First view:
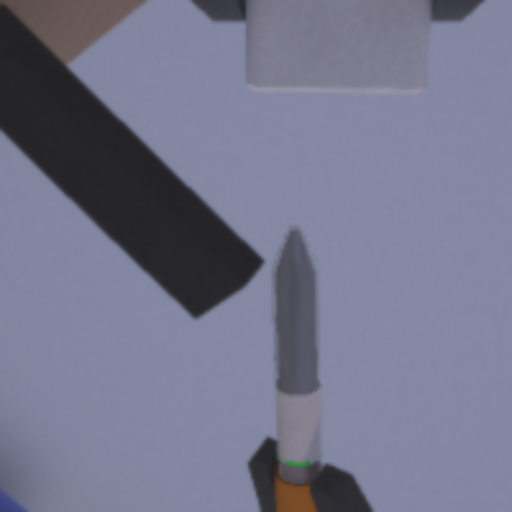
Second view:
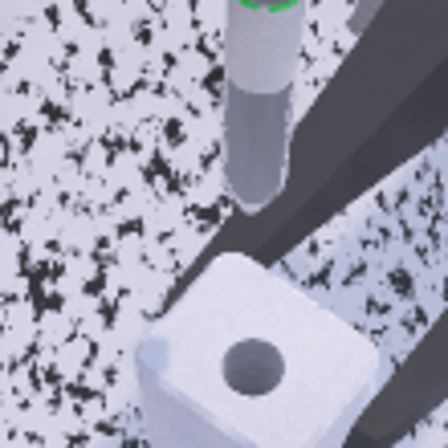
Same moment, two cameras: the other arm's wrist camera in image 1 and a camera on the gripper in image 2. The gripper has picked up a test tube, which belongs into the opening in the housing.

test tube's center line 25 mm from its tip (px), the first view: (297, 359)
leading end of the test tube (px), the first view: (294, 226)

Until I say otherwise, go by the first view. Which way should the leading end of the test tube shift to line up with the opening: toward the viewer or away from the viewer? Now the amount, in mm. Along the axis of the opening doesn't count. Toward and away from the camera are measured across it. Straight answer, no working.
9.0 mm away

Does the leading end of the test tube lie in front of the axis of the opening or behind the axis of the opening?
in front
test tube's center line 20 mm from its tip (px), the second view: (257, 116)
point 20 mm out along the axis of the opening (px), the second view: (252, 300)
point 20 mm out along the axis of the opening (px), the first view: (335, 187)
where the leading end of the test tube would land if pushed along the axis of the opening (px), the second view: (250, 294)
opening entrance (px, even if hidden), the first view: (338, 74)

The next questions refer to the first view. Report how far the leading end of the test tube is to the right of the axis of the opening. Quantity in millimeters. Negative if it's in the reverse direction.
-6.7

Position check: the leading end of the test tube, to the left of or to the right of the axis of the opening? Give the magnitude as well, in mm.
6.7 mm left
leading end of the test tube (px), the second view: (250, 207)
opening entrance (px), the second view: (253, 367)

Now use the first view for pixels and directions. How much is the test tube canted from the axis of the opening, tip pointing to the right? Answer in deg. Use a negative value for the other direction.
-2

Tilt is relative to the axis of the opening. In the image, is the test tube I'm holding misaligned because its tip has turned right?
No
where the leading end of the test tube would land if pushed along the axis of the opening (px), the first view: (296, 86)

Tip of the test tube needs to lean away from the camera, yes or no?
No

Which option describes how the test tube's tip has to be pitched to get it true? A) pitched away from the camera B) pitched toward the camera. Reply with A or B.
B

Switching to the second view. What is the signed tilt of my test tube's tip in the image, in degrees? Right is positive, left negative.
-2°

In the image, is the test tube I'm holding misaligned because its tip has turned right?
No
